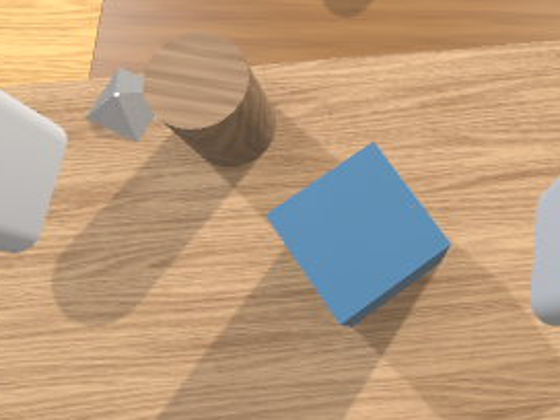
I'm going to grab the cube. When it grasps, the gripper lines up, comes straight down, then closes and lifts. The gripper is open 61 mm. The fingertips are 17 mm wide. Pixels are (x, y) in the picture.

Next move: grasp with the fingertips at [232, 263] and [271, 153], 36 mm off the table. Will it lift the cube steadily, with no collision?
No.
